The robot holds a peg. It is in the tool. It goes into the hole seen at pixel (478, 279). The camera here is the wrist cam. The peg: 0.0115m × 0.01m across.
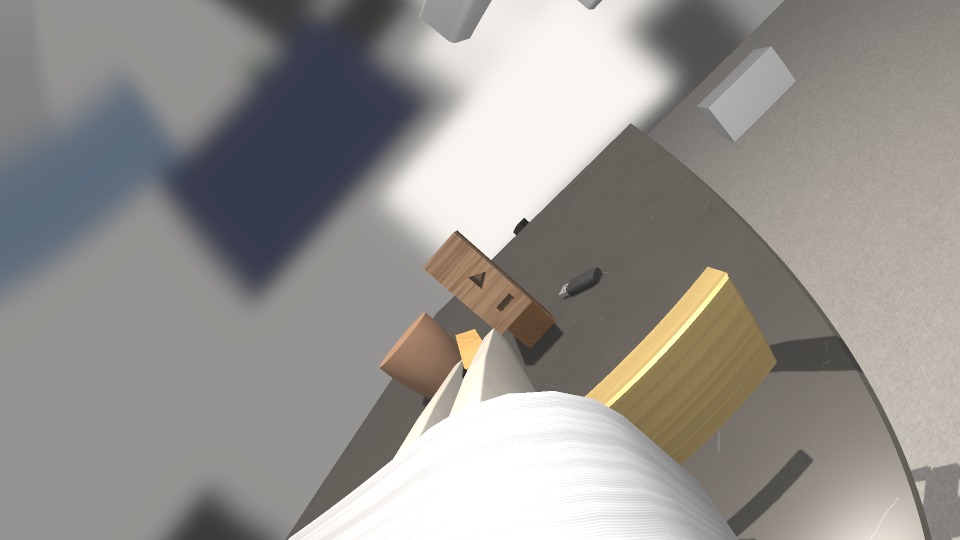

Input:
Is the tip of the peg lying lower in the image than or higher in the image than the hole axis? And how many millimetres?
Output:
lower, 26.6 mm
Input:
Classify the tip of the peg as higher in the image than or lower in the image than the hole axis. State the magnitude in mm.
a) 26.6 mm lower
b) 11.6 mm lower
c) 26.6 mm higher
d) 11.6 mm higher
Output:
a
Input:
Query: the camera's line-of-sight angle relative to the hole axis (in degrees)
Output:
9°
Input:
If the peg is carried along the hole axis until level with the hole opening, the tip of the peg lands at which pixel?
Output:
x=467, y=318
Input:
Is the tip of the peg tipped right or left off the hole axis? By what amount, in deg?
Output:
left, 5°
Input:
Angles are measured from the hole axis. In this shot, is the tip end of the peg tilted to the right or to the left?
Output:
It's tilted to the left.
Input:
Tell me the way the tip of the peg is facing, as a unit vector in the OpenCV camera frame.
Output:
[-0.12, 0.01, 0.99]
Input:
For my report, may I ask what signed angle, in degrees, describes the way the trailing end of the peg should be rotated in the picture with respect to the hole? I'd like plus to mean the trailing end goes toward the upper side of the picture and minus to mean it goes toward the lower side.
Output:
-8°
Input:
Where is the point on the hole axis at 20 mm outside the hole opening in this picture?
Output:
x=479, y=284
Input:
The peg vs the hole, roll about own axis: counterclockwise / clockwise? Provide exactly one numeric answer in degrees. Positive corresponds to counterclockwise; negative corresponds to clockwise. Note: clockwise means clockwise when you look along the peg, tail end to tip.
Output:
-1
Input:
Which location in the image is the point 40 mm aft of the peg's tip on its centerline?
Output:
x=474, y=354
